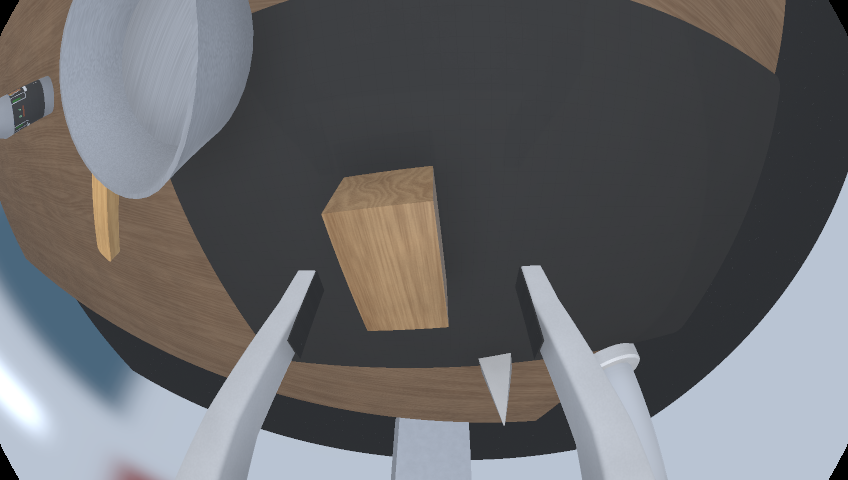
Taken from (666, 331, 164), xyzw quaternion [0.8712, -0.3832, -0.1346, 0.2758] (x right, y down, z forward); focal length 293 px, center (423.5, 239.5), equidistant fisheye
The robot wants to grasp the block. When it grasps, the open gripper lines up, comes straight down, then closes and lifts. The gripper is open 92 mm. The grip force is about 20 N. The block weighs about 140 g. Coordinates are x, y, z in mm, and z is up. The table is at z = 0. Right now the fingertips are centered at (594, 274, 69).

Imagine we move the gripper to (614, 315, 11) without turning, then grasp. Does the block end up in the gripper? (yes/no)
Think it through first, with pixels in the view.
Open fingertips: (310, 155) and (473, 145)
Their height above the table: 11 mm
Way in: clear.
Between the pads: nothing. They close 9 mm to the side of it.
Answer: no

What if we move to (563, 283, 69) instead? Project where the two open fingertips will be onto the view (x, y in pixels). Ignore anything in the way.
(281, 299) and (454, 301)

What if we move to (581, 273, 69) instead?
(310, 295) and (495, 293)

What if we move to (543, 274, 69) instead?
(283, 323) and (439, 328)

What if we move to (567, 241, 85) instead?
(343, 358) and (516, 356)
